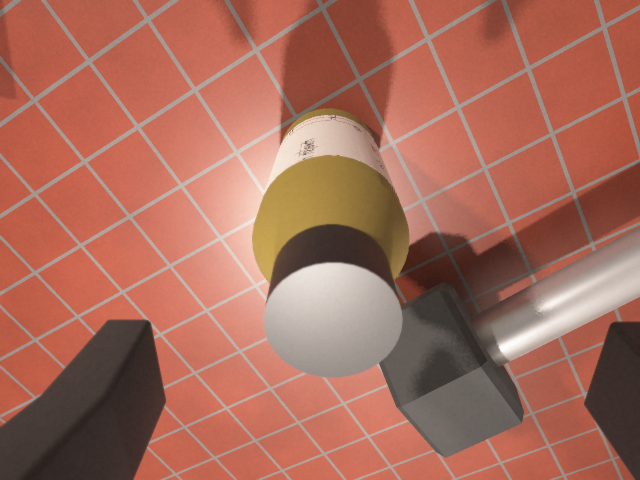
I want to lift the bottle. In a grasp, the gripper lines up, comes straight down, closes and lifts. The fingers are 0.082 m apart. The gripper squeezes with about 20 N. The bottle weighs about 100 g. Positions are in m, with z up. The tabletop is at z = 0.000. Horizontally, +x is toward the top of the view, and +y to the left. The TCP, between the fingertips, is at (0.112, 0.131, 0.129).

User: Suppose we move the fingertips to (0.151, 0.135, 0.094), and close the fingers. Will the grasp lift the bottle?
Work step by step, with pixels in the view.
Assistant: Open fingertips: (166, 118) and (538, 118)
Their height above the table: 0.094 m
Way in: clear.
Between the pads: nothing. They close 0.008 m to the side of it.
Answer: No

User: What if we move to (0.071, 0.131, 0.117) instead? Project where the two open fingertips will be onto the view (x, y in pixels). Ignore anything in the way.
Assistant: (199, 460) and (527, 462)

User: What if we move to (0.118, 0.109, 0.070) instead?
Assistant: (292, 212) and (568, 213)
